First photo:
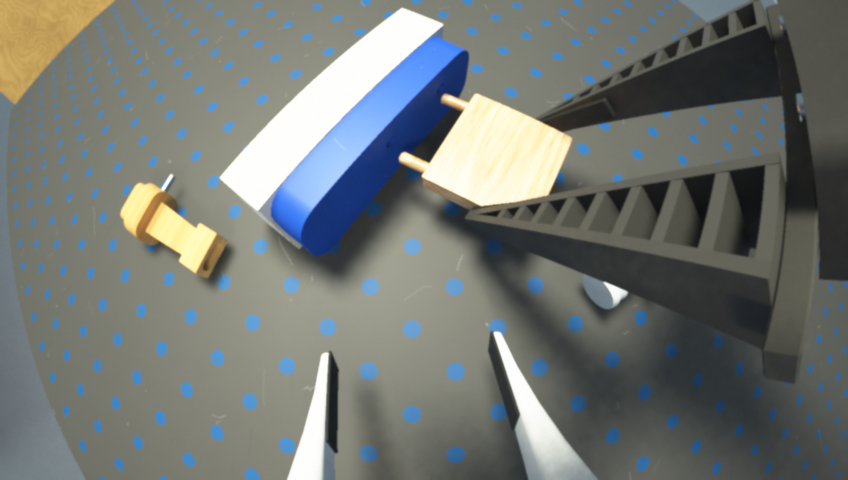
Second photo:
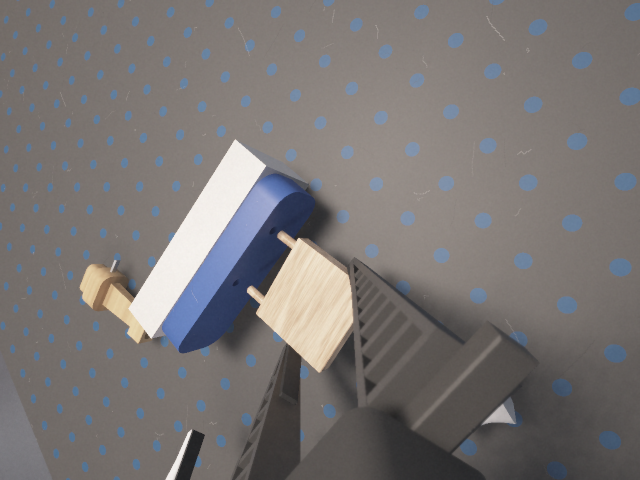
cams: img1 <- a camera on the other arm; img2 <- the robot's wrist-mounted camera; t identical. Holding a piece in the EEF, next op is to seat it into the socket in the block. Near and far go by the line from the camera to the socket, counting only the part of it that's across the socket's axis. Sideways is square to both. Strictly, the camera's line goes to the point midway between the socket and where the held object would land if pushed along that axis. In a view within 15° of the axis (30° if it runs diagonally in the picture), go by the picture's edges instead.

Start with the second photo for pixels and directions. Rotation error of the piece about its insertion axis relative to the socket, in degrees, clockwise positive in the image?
-3
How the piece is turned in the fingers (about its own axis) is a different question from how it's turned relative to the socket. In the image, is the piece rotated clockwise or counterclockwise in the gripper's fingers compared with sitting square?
counterclockwise
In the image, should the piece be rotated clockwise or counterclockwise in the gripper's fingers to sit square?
clockwise
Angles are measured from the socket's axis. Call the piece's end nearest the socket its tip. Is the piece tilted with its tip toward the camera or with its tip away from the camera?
It's tilted 4° with its tip away from the camera.
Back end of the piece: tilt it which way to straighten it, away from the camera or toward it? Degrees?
Away from the camera, 4°
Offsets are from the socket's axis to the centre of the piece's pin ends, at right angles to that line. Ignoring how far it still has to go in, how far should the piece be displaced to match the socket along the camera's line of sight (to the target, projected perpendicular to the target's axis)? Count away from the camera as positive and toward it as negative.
-5.0 mm
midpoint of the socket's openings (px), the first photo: (416, 113)
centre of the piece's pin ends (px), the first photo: (422, 125)
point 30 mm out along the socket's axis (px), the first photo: (481, 150)
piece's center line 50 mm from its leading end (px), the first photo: (536, 178)
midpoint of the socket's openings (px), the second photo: (254, 257)
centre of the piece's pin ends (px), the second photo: (264, 261)
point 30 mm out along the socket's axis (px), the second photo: (295, 297)
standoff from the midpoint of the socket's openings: 3.2 mm
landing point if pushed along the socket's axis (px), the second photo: (260, 257)
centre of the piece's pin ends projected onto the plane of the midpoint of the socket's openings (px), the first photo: (416, 122)
